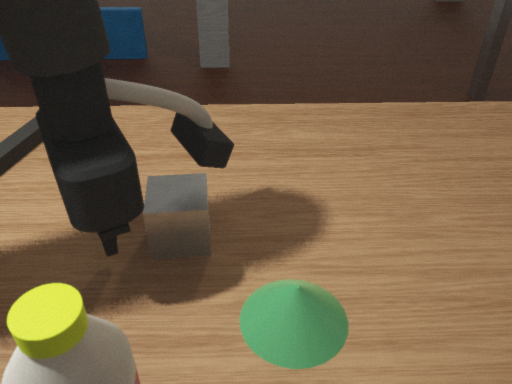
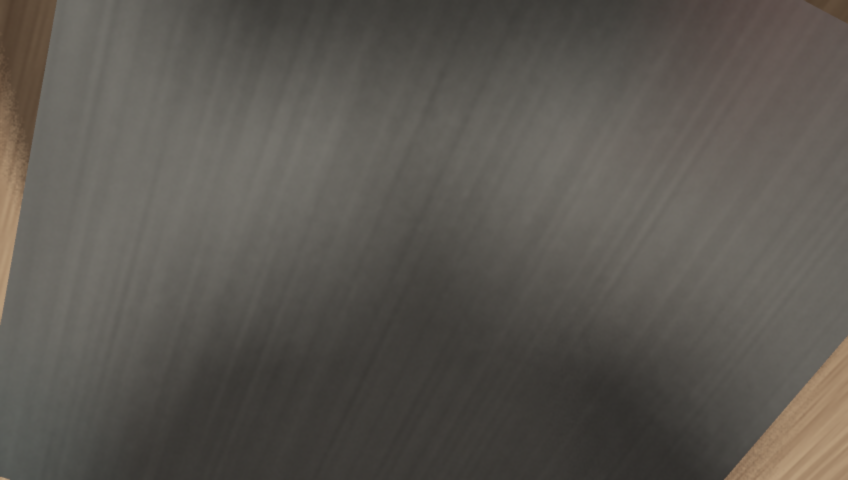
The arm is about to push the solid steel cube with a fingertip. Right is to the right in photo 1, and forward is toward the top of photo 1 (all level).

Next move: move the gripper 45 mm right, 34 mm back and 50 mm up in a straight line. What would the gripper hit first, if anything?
Nothing
